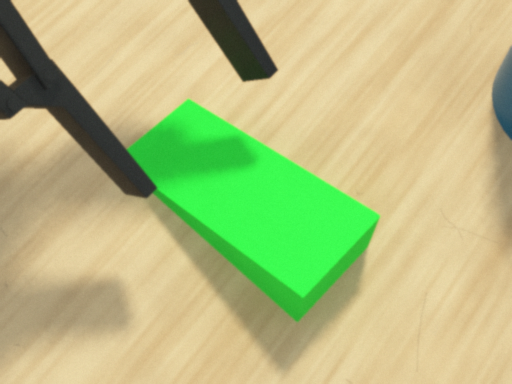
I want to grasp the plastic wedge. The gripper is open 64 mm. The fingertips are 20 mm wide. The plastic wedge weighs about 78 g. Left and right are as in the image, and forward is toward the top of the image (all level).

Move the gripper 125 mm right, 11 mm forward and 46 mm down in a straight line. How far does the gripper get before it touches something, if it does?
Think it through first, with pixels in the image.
Path of the gripper's tip: [203, 130] to [481, 167]
Height above the table: 43 mm to -3 mm
After 49 mm, a finger hits the plastic wedge at [245, 204].
Answer: About 49 mm
